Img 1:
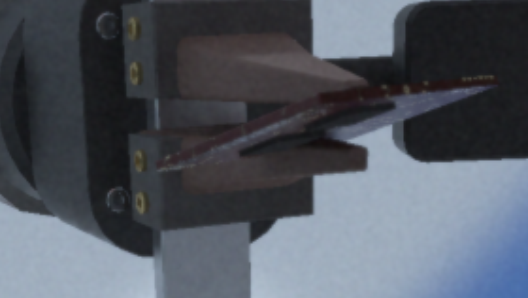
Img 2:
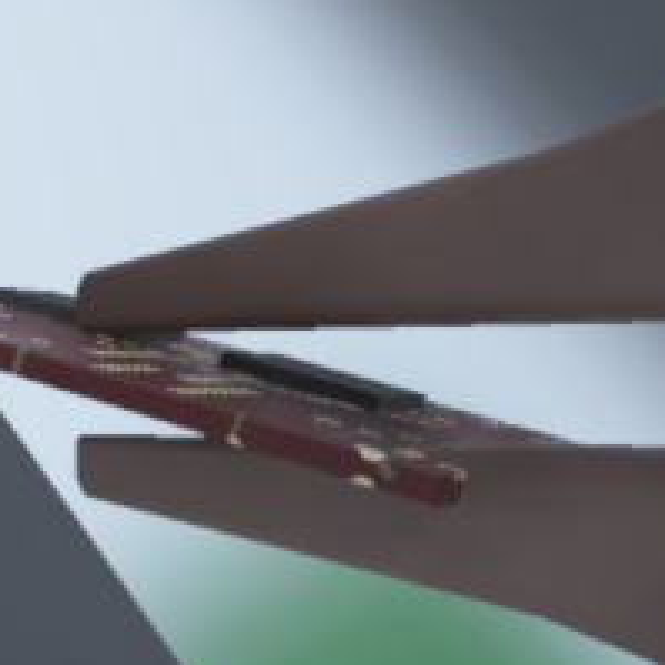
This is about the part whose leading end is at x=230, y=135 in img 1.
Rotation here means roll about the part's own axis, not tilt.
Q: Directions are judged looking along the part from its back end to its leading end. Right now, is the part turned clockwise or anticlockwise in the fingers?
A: Clockwise
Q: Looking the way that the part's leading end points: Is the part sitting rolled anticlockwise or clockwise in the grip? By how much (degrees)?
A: Clockwise, 18°
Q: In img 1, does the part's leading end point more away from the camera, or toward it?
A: Toward
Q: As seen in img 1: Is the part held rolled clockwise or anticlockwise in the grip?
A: Anticlockwise
